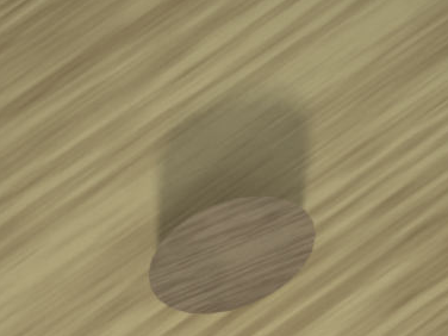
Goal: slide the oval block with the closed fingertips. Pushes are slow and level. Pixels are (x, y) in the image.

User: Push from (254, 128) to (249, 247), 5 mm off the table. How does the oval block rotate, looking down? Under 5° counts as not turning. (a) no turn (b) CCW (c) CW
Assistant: c
